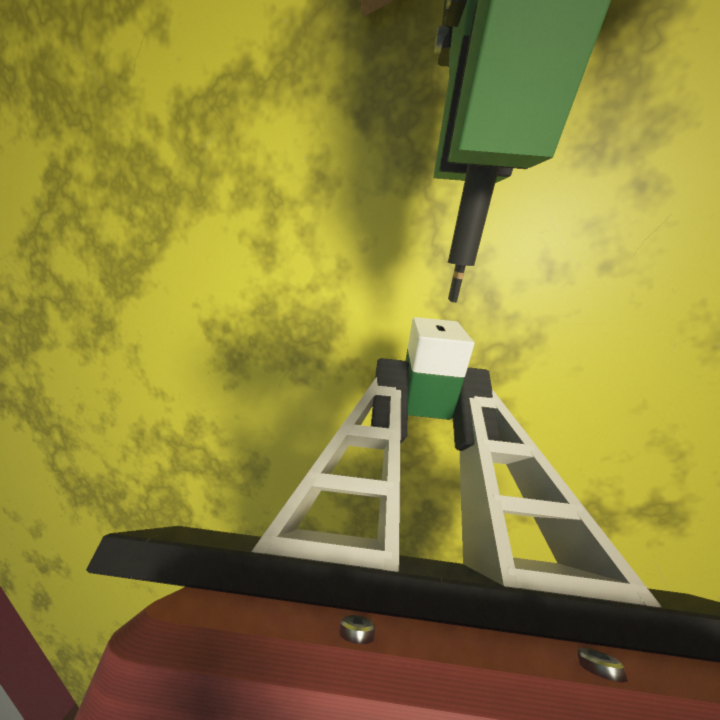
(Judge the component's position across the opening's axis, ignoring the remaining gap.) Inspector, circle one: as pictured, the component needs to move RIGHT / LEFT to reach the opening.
Left
